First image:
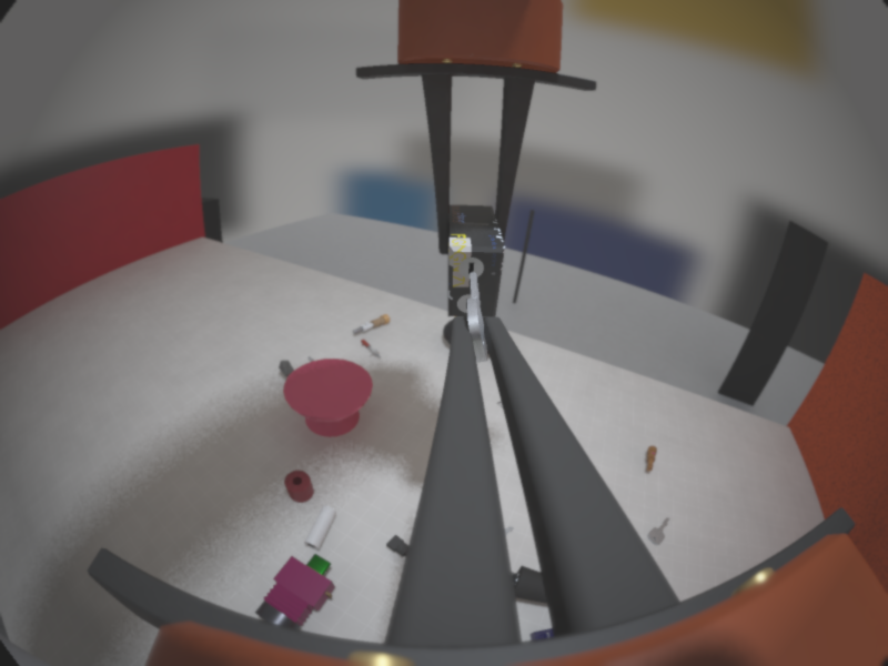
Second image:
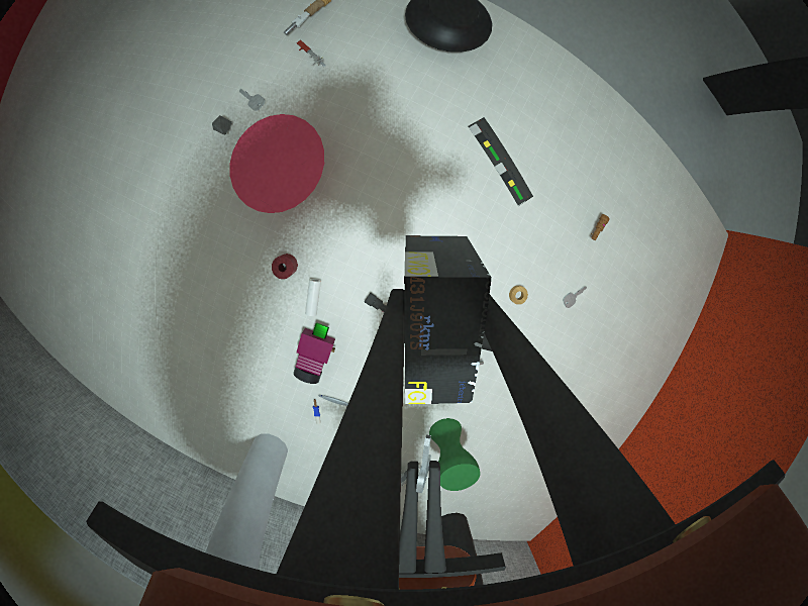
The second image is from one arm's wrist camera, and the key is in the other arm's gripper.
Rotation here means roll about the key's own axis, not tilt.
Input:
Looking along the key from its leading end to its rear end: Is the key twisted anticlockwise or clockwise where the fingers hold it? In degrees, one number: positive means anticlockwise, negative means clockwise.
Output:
-15

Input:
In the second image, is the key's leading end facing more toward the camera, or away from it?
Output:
Toward

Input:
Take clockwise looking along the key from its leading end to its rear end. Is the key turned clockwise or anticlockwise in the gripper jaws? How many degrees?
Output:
15 deg clockwise
